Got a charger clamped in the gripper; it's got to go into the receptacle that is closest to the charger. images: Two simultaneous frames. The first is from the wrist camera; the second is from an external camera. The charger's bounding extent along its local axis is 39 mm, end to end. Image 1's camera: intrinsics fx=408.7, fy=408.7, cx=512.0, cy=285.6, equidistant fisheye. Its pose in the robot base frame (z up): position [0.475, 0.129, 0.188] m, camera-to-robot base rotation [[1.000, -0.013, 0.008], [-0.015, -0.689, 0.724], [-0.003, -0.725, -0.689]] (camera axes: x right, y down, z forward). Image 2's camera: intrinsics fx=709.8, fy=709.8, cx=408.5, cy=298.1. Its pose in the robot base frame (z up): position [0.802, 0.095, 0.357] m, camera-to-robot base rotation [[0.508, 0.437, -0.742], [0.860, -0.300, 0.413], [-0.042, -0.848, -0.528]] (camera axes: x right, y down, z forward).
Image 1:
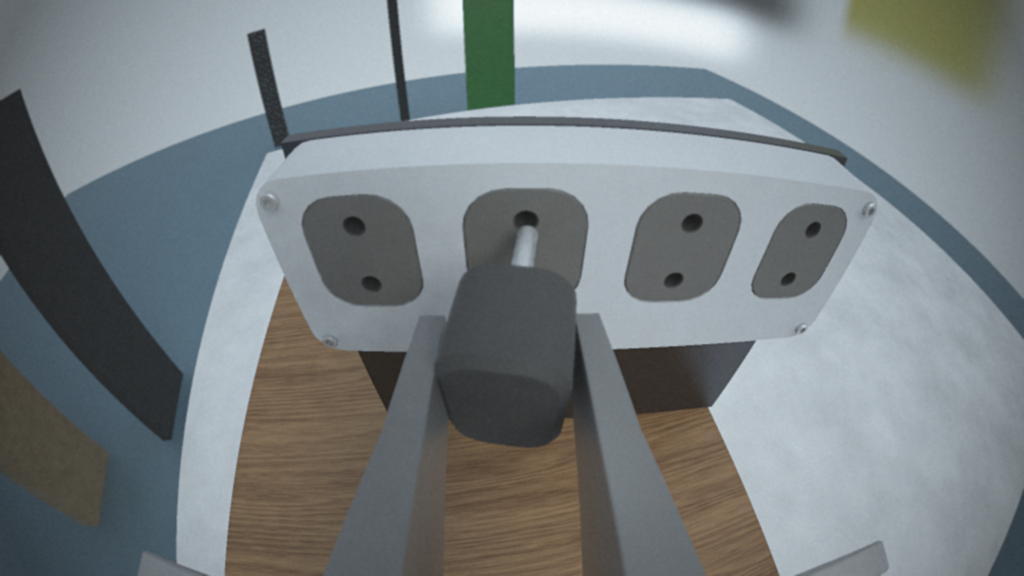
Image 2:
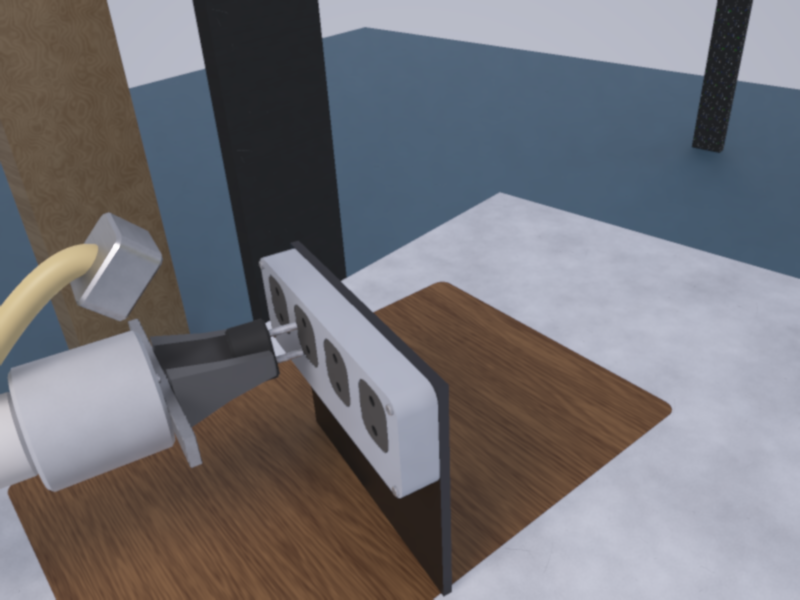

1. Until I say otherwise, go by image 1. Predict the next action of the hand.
Tilt the charger's rear end 9° right and 3° closer to the camera, pivoting on its leading end. Then guide it straight in.
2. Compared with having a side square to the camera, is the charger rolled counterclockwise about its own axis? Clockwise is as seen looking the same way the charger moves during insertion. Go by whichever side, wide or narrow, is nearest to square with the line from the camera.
Yes
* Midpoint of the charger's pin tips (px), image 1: (527, 263)
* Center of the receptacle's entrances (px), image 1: (525, 253)
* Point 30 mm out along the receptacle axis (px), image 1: (531, 353)
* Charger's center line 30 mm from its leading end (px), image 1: (508, 373)
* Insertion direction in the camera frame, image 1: [-0.01, -0.69, 0.72]
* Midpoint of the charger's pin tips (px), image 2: (300, 338)
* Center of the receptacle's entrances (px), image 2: (306, 336)
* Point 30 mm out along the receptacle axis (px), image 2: (256, 353)
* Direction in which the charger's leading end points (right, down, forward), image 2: [0.92, -0.28, 0.26]
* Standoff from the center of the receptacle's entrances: 3.7 mm
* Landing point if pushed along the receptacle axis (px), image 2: (306, 336)
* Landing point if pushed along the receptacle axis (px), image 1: (526, 253)
